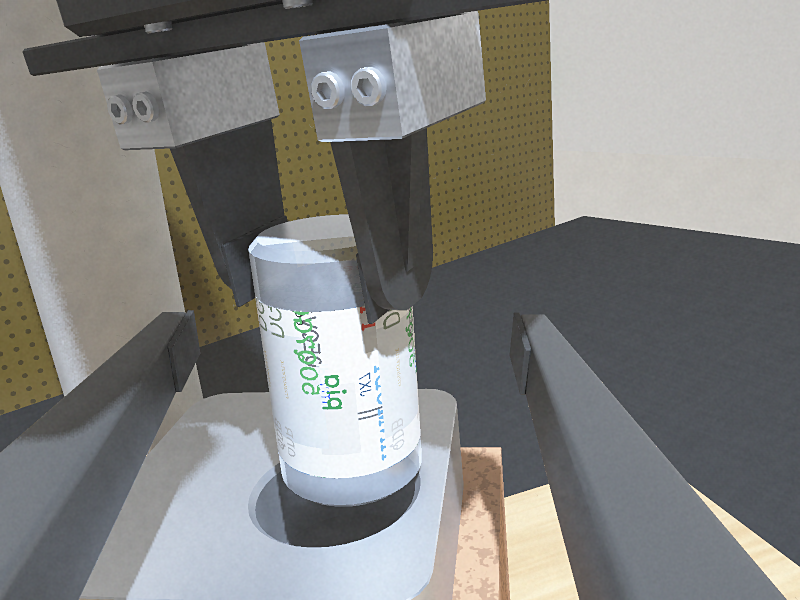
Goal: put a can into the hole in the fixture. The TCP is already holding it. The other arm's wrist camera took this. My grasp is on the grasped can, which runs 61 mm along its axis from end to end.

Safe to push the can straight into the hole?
Not yet. Swing the can's top 2° to the left, pivoting on its lower end. Shift the can 5.1 mm to the left and 5.3 mm nearer to the camera. Then guide it straight in.
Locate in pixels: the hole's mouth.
(334, 488)
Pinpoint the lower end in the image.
(352, 467)
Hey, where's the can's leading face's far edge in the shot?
(347, 435)
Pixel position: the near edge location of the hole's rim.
(341, 540)
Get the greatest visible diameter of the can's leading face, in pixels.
124 px
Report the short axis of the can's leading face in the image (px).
71 px
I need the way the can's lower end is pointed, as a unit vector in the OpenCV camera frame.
[0.06, 0.94, 0.35]
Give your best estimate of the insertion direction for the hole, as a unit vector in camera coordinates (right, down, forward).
[0.10, 0.94, 0.33]
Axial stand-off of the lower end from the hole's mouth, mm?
1.5 mm
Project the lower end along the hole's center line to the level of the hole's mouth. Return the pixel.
(353, 472)
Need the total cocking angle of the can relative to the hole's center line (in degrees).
2°
